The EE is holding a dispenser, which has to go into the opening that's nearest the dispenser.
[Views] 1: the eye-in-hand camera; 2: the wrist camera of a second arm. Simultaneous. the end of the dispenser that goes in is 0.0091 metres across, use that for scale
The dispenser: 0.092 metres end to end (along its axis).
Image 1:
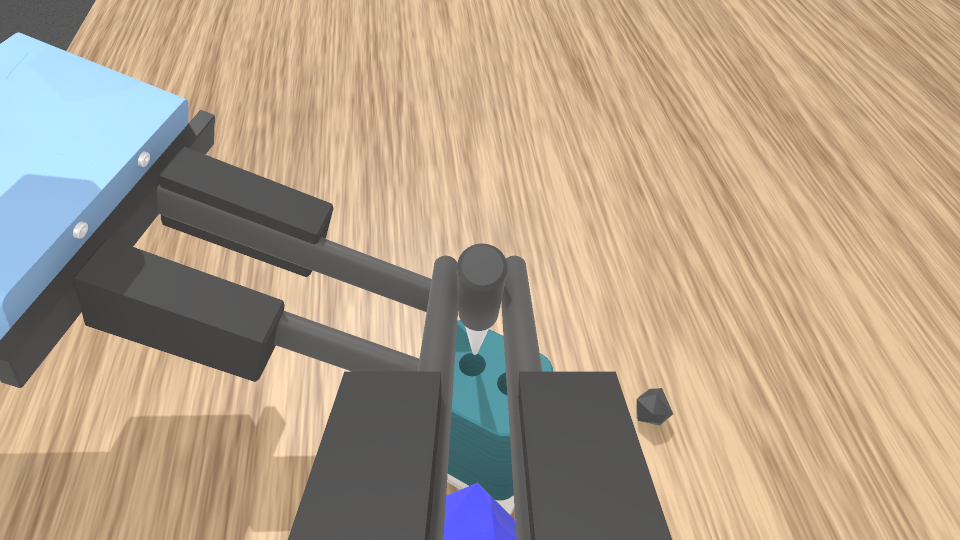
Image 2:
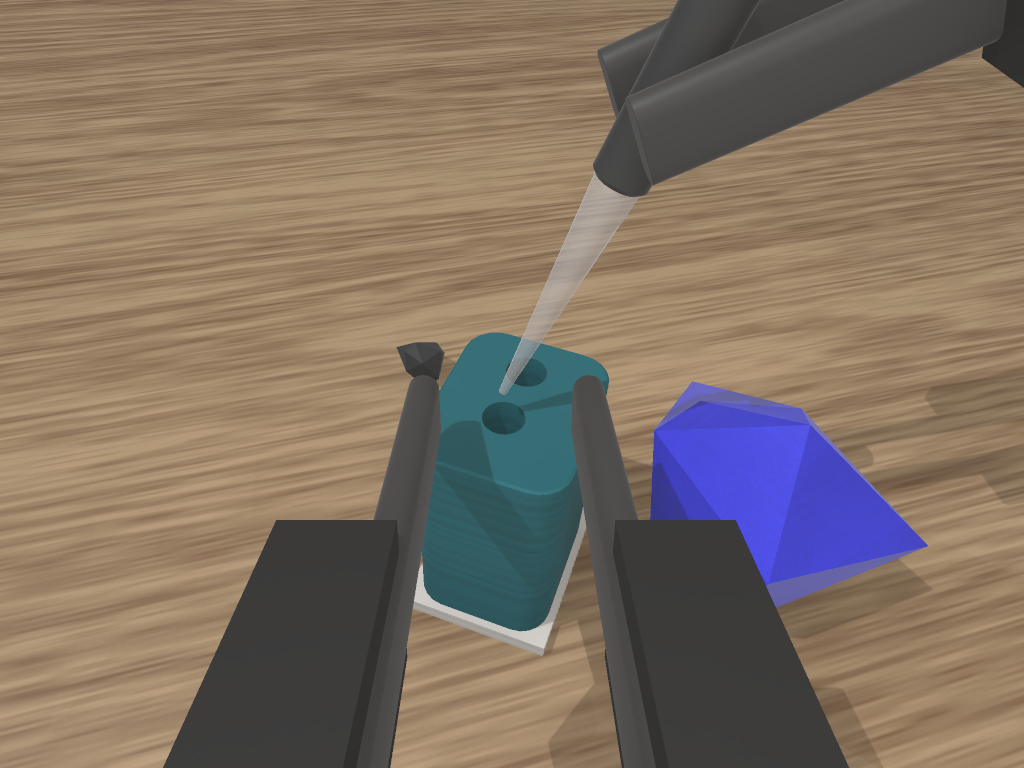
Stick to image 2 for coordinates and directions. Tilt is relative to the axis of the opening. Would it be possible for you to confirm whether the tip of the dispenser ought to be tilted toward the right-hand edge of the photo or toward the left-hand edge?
It ought to be tilted toward the right-hand edge.
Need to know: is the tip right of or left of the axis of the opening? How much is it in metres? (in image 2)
Left, 0.001 m
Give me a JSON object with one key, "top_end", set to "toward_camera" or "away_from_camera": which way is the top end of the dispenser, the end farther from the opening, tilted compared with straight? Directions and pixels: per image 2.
{"top_end": "away_from_camera"}
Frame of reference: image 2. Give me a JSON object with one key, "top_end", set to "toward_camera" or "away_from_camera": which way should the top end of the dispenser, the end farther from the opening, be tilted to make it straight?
{"top_end": "toward_camera"}
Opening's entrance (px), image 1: [472, 364]
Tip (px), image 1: [474, 352]
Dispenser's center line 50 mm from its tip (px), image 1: [478, 315]
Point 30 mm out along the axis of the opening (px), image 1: [471, 316]
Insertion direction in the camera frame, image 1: [0.00, 0.64, 0.77]
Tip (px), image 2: [502, 391]
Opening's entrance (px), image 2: [503, 417]
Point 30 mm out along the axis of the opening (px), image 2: [510, 317]
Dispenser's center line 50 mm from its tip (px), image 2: [608, 200]
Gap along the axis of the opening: 0.008 m
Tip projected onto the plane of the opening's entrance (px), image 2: [501, 414]
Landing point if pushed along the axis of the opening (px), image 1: [475, 363]
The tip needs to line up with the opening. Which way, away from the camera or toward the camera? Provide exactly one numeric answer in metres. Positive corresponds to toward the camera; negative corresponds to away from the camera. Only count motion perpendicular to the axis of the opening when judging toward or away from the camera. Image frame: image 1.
0.000
